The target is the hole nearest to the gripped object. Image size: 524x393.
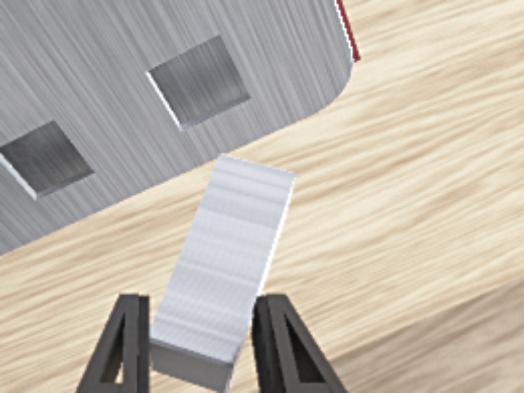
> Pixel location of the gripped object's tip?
(254, 184)
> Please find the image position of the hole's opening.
(199, 85)
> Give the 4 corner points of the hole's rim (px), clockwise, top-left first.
(145, 72), (219, 33), (251, 98), (181, 131)
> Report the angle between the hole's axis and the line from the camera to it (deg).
32
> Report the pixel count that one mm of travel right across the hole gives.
4.1
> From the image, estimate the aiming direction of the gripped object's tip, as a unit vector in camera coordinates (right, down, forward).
[0.34, -0.84, 0.43]
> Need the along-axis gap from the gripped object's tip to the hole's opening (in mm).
27.0
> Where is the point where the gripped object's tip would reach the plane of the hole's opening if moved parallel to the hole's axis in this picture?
(237, 118)
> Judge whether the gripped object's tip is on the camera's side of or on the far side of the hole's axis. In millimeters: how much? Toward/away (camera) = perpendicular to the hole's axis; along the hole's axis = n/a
12.3 mm to the far side
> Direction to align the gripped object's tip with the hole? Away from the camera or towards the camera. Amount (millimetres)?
12.3 mm towards
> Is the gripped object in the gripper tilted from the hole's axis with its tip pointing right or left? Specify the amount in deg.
26° right
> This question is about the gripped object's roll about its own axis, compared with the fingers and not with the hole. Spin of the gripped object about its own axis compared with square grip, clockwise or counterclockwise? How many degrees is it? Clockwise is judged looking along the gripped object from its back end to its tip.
2° counterclockwise
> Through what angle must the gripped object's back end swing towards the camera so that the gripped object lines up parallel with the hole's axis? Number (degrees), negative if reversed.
9
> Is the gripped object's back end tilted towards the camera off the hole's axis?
No
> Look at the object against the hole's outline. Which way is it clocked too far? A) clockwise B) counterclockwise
A
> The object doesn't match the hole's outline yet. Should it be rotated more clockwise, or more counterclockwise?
It should be rotated more counterclockwise.
